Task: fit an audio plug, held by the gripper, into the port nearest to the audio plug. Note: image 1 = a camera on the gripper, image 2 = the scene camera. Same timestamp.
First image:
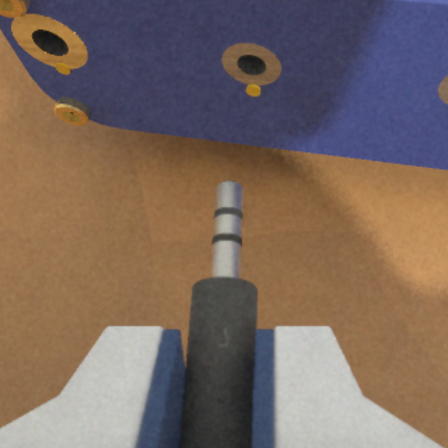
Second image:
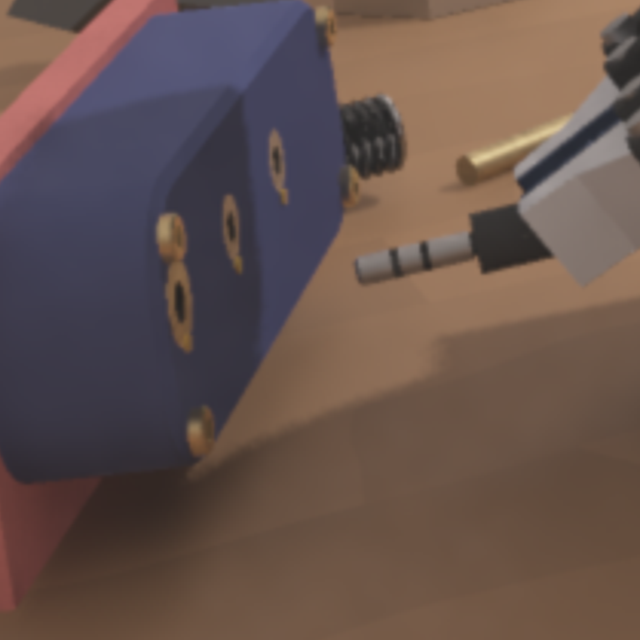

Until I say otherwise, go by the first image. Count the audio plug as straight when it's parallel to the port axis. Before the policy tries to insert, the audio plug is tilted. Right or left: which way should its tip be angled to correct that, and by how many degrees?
Right, 9 degrees

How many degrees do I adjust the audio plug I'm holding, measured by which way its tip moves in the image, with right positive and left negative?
9°

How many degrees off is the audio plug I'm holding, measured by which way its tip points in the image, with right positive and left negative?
-9°

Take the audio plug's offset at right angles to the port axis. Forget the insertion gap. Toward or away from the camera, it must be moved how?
Toward the camera

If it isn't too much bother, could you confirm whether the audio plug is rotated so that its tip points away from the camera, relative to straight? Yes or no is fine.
Yes

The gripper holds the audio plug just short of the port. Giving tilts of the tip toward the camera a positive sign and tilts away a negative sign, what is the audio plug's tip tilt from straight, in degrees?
-6°
